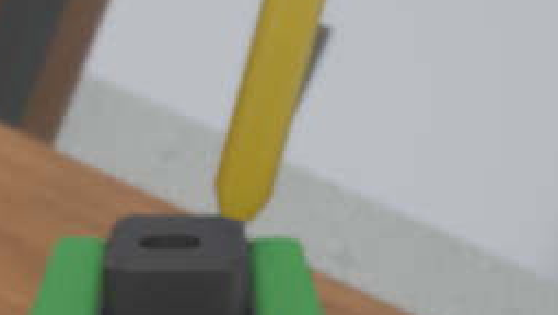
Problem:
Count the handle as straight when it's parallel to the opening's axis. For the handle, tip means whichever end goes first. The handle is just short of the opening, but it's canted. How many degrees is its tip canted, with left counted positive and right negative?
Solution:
+14°
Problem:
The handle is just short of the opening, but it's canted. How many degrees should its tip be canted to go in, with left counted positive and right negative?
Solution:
-14°
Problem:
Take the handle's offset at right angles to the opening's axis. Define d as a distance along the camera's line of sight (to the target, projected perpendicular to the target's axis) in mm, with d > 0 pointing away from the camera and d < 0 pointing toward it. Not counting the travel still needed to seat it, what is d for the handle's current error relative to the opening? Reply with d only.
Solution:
-6
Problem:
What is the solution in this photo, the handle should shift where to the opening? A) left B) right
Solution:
A
